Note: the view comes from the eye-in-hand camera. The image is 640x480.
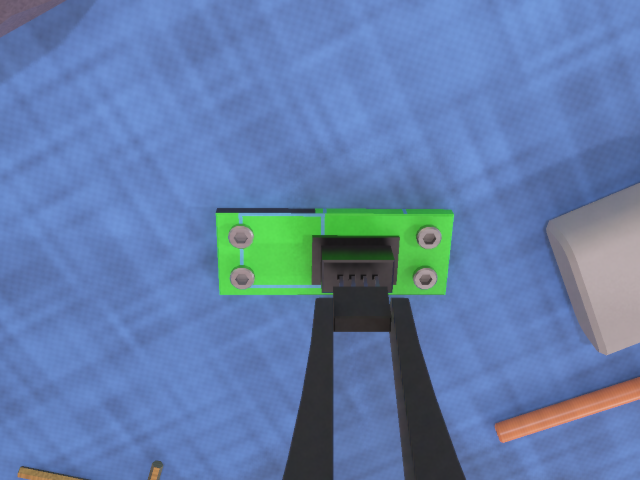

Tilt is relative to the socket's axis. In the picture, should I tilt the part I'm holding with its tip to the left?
Yes
